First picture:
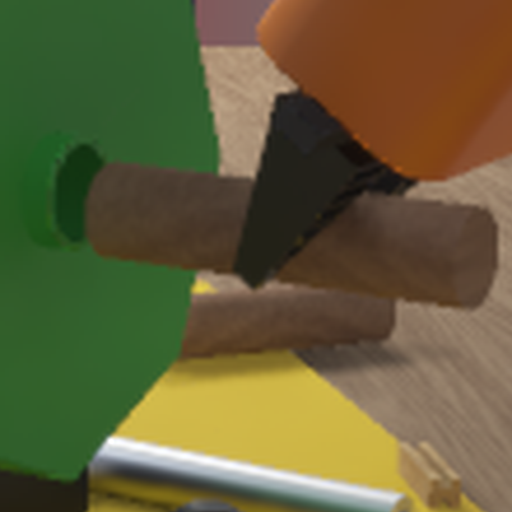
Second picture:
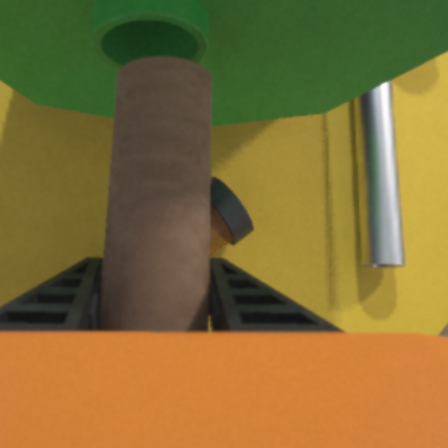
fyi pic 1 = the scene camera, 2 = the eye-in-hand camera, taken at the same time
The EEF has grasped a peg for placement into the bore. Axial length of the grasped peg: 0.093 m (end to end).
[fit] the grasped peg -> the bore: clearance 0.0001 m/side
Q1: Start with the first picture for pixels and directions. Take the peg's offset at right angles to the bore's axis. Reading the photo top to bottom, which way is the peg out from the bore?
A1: Toward the bottom
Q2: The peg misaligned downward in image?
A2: Yes
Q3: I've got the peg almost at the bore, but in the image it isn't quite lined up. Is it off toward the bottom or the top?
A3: bottom
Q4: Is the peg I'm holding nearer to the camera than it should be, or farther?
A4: It's farther than it should be.
